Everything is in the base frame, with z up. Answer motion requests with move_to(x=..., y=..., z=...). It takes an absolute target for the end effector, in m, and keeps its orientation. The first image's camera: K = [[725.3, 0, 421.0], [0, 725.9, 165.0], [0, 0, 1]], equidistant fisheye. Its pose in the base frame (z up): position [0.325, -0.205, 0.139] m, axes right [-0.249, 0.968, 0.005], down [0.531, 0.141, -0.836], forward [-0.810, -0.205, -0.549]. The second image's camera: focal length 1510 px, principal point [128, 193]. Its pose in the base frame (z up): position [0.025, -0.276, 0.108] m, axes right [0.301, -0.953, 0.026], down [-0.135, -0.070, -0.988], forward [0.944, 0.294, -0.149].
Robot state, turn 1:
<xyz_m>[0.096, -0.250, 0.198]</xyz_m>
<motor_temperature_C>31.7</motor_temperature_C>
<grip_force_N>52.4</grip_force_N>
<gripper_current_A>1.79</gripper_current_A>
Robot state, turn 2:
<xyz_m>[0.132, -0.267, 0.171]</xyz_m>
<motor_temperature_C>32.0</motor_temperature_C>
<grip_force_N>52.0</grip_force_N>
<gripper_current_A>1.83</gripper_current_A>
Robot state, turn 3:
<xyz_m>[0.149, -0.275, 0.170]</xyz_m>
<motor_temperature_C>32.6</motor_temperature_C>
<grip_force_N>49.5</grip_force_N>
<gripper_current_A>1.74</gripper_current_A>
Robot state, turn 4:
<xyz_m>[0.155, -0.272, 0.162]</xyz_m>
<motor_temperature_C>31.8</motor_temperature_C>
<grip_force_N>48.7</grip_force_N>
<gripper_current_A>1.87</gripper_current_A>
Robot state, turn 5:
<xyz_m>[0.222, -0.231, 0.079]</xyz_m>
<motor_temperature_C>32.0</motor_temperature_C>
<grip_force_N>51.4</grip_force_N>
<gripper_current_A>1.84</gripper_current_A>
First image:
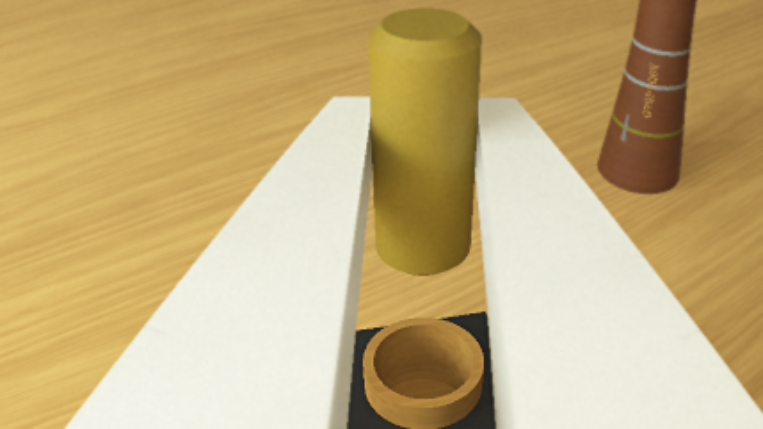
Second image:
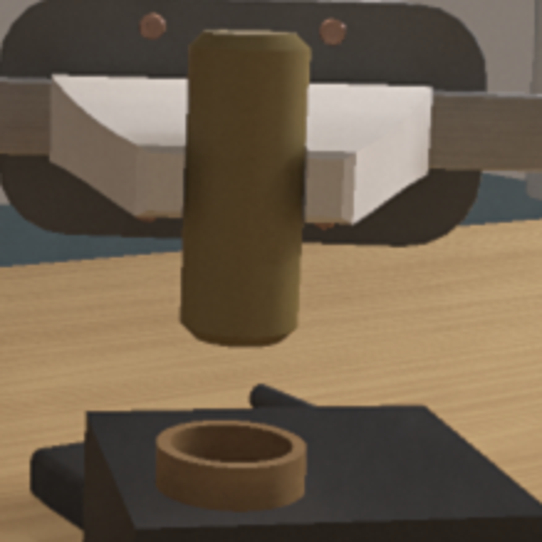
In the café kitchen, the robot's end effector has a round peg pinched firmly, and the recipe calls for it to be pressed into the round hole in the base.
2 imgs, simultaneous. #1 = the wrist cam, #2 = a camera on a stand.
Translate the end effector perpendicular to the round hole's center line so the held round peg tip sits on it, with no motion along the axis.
move_to(x=0.231, y=-0.229, z=0.079)

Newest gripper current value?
1.84 A
